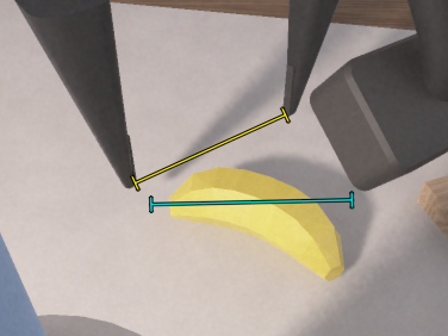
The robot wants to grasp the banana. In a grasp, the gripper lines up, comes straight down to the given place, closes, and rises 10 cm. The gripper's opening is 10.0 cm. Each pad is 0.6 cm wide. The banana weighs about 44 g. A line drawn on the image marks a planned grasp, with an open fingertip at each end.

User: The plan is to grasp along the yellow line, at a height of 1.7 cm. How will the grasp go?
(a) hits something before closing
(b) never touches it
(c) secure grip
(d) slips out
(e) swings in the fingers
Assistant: b
